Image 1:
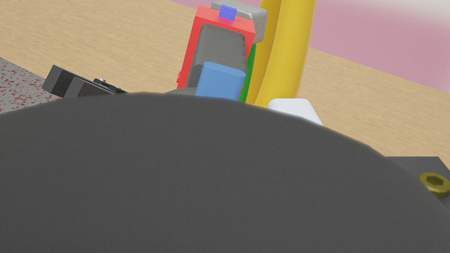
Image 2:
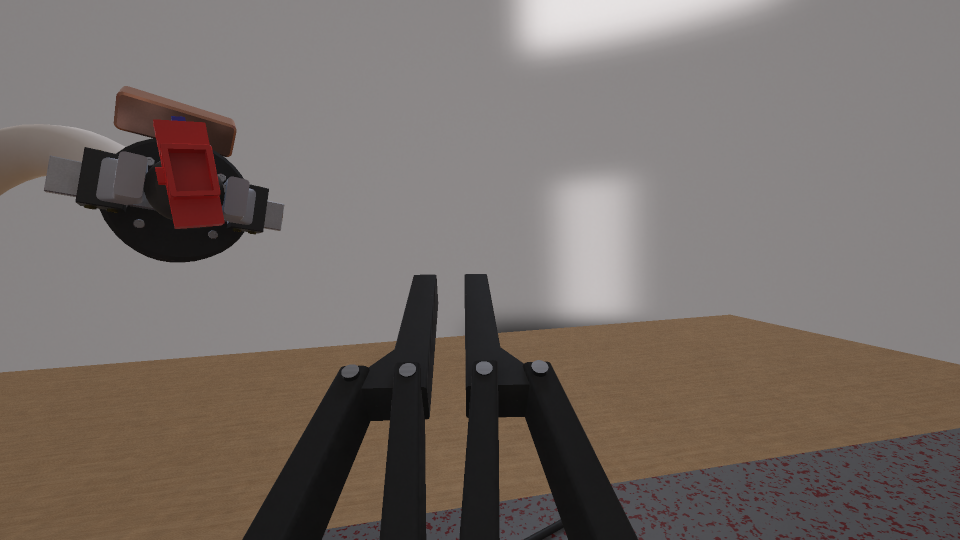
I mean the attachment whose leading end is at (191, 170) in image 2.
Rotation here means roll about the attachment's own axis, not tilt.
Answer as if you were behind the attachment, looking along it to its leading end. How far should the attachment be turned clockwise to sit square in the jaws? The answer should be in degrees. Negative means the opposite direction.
-16
